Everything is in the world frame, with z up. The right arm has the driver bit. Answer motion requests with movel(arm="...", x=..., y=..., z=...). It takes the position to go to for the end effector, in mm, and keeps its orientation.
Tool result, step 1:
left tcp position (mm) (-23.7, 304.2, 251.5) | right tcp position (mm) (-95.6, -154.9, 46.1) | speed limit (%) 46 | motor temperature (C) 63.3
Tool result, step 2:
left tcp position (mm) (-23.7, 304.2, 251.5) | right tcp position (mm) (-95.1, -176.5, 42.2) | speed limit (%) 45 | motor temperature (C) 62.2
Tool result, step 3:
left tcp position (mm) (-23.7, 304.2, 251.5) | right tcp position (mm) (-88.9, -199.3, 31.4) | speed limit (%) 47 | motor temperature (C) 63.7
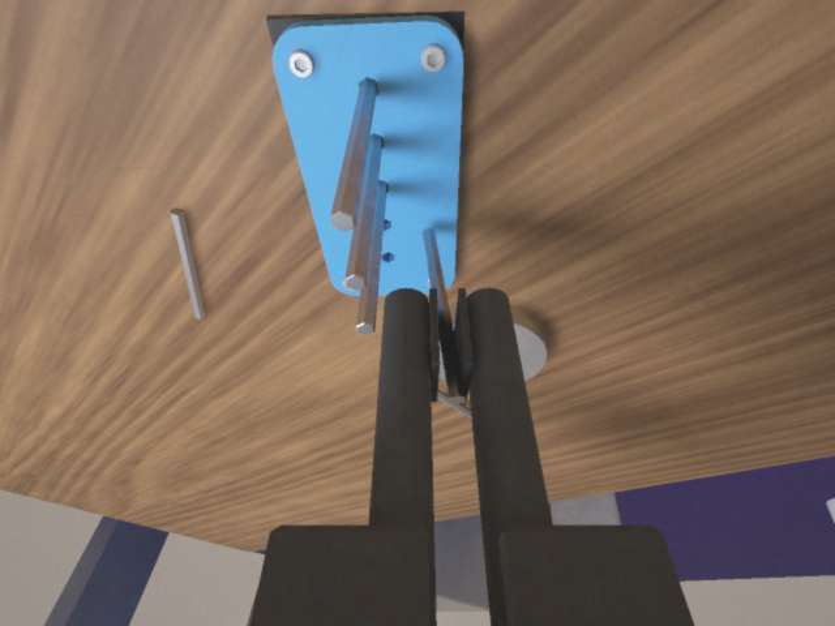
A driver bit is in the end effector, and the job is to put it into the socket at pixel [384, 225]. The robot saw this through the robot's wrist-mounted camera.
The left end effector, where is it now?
(-23.7, 304.2, 251.5)

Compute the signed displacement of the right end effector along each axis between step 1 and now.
(6.7, -44.4, -14.7)
